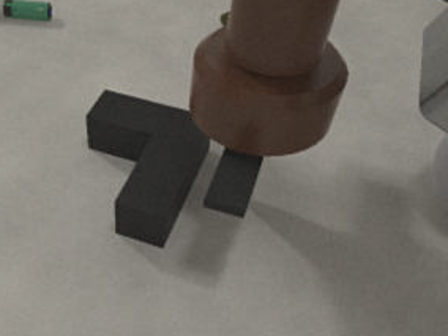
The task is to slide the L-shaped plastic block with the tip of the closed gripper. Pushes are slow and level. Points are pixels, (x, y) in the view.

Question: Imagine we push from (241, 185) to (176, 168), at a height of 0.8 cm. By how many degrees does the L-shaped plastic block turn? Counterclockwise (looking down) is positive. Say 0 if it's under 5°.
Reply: 0
